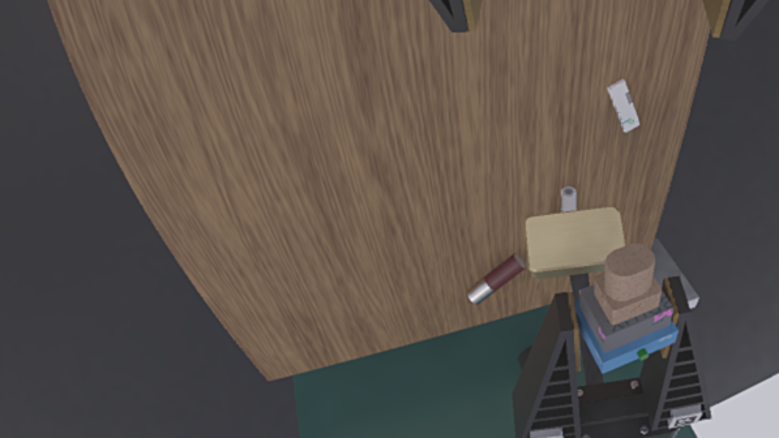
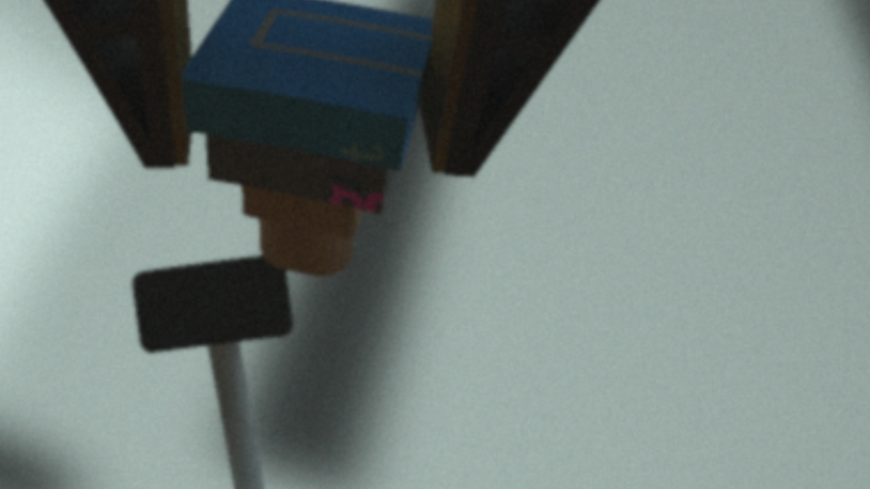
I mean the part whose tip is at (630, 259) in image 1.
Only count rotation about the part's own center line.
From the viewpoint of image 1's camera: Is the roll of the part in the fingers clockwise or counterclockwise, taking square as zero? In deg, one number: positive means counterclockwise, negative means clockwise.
15

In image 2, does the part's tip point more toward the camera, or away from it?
Away

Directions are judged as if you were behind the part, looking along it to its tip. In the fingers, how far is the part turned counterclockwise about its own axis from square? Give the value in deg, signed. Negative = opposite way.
-15

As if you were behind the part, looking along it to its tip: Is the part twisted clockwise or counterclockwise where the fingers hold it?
Clockwise

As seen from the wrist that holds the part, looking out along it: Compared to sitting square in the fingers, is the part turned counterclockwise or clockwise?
Clockwise
